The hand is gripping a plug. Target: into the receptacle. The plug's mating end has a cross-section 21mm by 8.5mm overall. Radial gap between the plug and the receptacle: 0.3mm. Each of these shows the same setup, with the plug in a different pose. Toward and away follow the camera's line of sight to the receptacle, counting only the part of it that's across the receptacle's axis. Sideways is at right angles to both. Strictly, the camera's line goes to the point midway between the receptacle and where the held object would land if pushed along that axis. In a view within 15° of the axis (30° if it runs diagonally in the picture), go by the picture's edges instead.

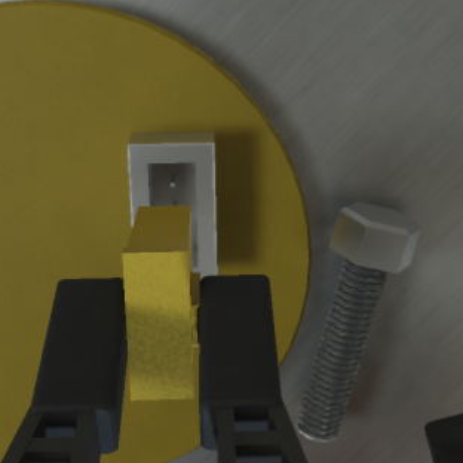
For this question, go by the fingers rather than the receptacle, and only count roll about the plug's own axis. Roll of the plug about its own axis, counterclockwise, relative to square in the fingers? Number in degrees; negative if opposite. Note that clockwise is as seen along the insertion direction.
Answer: 0

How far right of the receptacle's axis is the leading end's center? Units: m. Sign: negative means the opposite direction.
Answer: 0.0000

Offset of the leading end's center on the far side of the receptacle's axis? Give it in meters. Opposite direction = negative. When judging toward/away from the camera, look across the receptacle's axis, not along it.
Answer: 0.0000

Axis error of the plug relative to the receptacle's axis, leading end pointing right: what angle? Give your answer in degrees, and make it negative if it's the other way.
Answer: 0

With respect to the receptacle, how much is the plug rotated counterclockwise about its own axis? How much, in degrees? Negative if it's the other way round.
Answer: 0
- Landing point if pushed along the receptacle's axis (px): [173, 216]
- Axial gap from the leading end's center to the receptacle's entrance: 0.0271 m

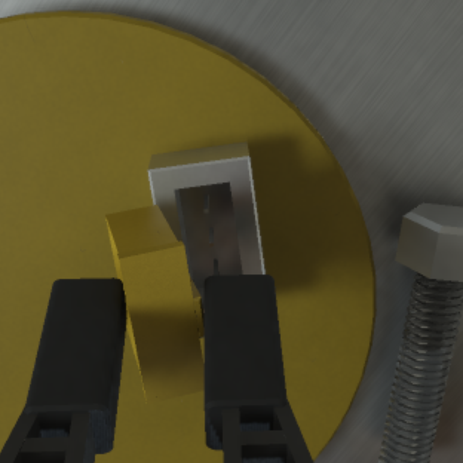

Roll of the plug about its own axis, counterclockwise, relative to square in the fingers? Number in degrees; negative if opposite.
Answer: 7

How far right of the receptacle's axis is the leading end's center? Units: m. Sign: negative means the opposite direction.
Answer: -0.0110

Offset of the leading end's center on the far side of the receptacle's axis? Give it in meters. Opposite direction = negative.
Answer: 0.0046

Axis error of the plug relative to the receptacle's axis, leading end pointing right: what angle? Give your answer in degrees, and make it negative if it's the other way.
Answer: -11

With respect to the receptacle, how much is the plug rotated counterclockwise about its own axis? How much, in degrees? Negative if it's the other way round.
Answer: 0
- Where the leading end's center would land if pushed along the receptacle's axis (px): [142, 266]
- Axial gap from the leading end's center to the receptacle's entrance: 0.0010 m

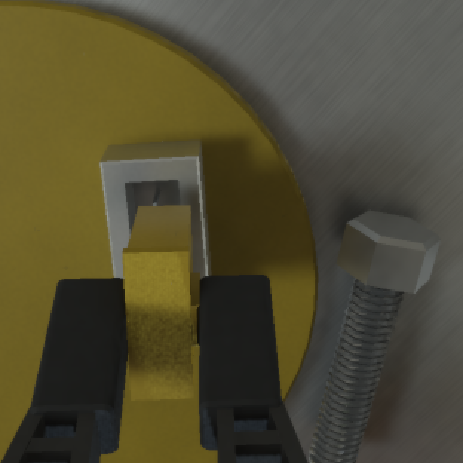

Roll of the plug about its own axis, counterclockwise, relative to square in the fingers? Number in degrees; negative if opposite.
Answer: 0

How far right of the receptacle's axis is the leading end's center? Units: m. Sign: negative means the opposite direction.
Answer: 0.0025

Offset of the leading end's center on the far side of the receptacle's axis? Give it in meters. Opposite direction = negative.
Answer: 0.0012

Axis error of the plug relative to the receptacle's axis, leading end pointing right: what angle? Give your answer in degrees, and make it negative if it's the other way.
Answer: -1

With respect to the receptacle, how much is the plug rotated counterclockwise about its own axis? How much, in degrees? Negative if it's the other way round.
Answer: -3
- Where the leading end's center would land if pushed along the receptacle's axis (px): [170, 249]
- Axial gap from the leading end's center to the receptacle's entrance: 0.0073 m

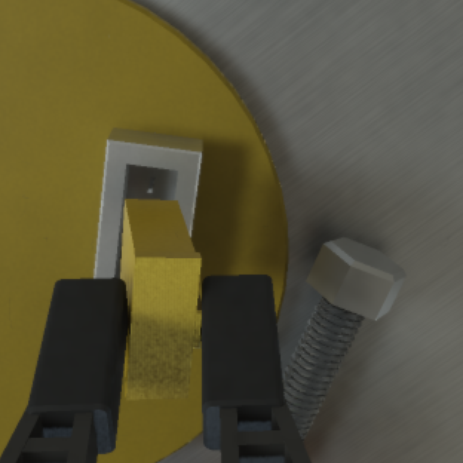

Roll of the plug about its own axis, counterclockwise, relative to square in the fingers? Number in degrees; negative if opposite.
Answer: -7

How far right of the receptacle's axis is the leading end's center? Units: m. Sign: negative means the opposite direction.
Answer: 0.0014

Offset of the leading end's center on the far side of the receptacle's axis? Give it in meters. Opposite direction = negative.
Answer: 0.0012

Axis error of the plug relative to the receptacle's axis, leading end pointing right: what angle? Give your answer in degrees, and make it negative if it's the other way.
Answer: -10

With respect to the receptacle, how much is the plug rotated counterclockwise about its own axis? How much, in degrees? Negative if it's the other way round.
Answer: 3
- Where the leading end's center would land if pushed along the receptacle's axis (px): [152, 233]
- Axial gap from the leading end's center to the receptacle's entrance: 0.0132 m

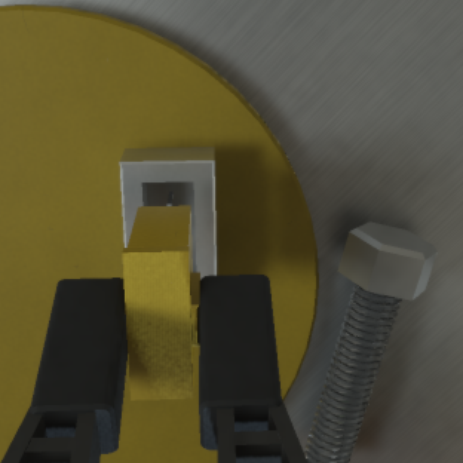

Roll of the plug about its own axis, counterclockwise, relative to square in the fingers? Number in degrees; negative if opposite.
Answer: 0

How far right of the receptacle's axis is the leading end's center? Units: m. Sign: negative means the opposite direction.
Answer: 0.0001

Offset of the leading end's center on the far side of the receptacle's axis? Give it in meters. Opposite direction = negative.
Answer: 0.0001

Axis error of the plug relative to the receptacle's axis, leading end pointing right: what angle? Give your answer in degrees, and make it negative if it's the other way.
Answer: 0

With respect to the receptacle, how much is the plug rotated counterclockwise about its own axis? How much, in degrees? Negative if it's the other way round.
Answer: 0
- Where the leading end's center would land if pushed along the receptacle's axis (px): [170, 240]
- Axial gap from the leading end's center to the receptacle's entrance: 0.0130 m

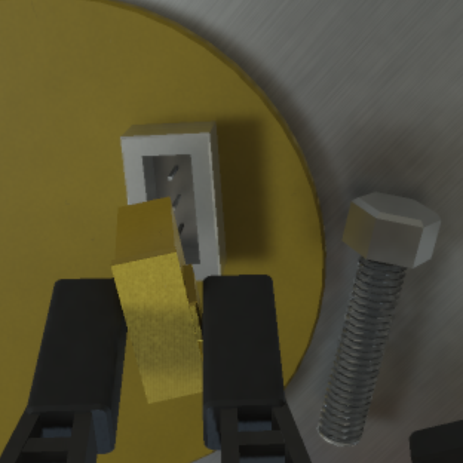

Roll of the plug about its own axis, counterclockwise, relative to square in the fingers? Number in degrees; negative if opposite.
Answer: 10

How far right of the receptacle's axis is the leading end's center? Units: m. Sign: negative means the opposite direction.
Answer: 0.0018

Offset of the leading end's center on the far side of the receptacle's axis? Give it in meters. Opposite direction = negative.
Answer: 0.0009

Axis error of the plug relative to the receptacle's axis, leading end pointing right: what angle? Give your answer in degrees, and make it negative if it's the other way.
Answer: -11

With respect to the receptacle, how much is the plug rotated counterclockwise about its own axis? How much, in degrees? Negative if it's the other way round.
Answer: 7
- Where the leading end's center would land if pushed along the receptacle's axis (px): [178, 219]
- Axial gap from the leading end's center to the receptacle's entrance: 0.0213 m
